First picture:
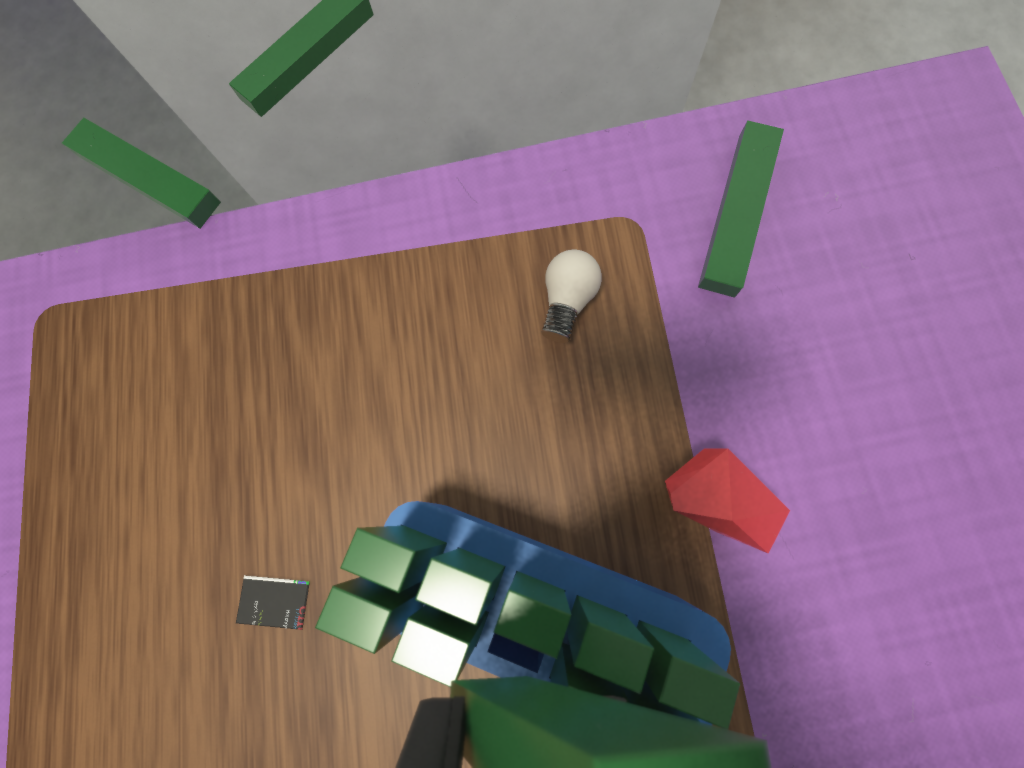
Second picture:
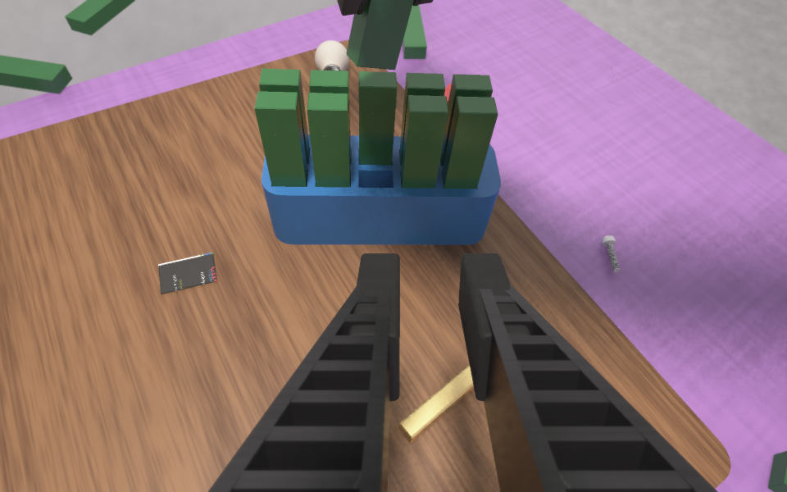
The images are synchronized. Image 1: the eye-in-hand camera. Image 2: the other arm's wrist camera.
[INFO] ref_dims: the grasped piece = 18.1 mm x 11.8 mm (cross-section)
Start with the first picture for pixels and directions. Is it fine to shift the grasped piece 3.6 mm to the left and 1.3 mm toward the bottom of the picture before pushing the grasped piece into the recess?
No. That move goes the wrong way. Tilt the grasped piece's rear end 17° to the left and 10° toward the bottom of the picture, pivoting on its leading end. Roll it 22° clockwise, as seen from its rear end. Move the grasped piece 3.6 mm to the right and 1.3 mm toward the bottom of the picture. Then push it straight in.
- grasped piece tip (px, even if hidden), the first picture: [489, 707]
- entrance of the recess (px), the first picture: [518, 644]
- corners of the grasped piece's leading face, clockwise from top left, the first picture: [451, 682], [524, 678], [526, 731], [451, 738]
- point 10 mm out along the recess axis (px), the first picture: [517, 651]
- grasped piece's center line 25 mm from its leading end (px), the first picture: [517, 723]
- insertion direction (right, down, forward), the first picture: [0.05, 0.23, 0.97]
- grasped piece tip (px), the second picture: [370, 62]
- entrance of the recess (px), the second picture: [375, 178]
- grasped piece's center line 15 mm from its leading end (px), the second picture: [379, 26]
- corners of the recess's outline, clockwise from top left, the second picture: [358, 170], [392, 170], [393, 187], [358, 187]
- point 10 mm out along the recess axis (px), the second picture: [376, 166]
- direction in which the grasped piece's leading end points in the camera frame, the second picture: [-0.26, 0.75, 0.61]
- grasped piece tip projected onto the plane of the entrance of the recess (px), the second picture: [368, 178]
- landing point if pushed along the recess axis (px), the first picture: [508, 640]
